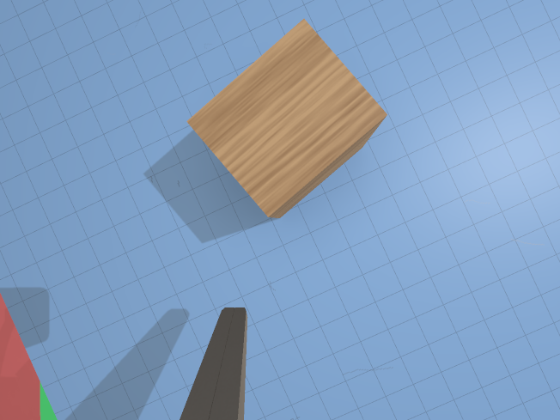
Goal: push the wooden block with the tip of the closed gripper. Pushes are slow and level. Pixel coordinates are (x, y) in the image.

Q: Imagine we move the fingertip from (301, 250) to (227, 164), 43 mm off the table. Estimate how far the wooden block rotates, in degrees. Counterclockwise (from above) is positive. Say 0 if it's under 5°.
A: -32
